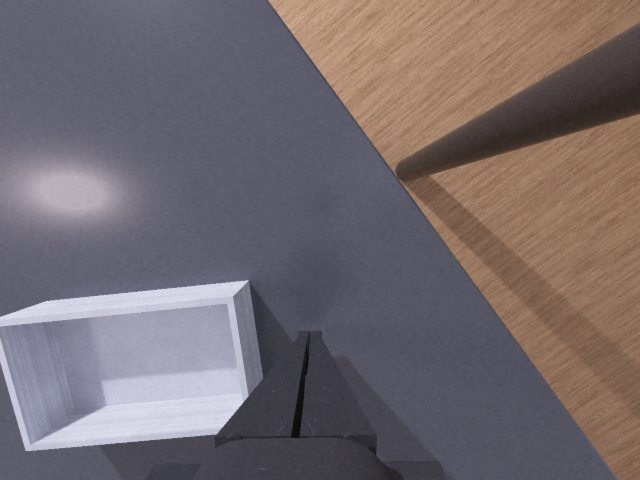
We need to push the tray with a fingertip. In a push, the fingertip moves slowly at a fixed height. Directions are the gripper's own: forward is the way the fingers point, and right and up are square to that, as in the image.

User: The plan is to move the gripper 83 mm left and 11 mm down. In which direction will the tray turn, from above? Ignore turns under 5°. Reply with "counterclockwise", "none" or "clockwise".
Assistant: none

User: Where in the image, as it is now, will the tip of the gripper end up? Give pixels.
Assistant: (188, 353)

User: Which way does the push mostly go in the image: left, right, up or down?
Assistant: left

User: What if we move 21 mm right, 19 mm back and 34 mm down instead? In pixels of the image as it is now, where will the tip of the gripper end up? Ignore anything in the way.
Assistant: (345, 403)
